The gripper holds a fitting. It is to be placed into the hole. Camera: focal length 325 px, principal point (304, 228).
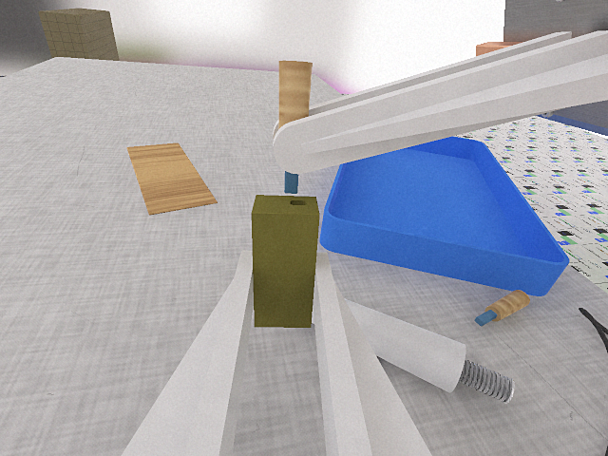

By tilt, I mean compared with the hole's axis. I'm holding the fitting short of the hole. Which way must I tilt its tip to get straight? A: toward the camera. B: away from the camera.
B
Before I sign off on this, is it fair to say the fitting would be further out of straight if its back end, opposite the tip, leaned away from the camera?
Yes
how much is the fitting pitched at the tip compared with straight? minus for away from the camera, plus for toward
+3°
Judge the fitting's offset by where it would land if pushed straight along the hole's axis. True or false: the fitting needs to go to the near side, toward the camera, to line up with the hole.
True
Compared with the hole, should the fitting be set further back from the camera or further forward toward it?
Further forward
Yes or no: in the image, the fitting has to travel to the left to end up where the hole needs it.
No
